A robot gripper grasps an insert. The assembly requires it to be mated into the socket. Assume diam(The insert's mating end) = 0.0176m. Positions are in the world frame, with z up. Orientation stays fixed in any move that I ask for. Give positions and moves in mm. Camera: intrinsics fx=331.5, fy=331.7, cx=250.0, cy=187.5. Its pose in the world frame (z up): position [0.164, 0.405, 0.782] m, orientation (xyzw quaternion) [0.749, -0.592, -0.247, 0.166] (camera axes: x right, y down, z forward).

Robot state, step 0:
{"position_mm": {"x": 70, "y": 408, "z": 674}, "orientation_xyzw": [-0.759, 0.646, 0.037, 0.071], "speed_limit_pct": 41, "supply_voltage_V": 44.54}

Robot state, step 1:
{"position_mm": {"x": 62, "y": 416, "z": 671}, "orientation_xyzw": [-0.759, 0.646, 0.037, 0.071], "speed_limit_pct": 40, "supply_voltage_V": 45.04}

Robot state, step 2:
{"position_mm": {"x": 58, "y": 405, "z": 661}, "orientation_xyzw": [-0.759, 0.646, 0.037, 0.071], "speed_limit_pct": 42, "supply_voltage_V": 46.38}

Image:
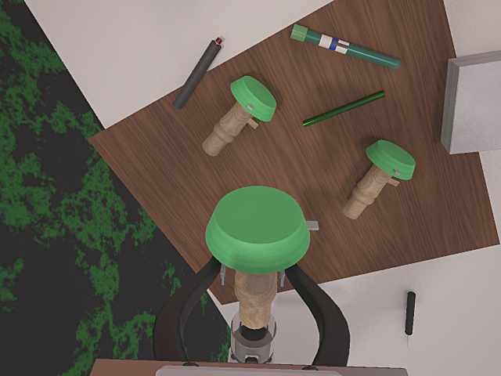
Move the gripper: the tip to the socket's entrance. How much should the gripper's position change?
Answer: {"x": -19, "y": -2, "z": -6}

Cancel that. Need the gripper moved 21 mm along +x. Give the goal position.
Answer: {"x": 79, "y": 405, "z": 661}
